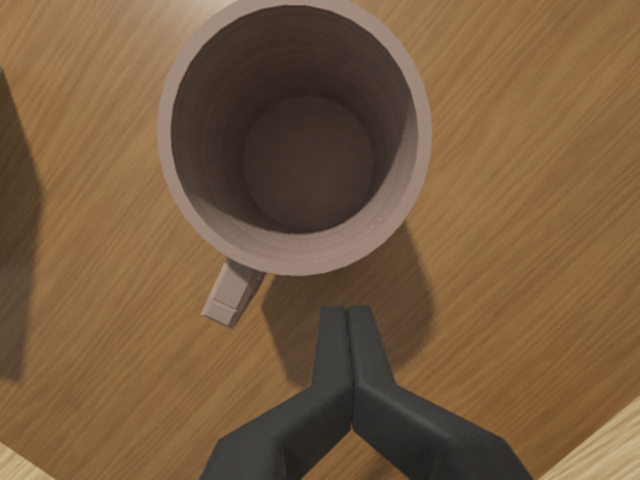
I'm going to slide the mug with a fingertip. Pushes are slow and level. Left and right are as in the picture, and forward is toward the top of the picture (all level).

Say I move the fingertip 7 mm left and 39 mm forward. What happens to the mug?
It slides, and turns counterclockwise by about 5° (seen from above).
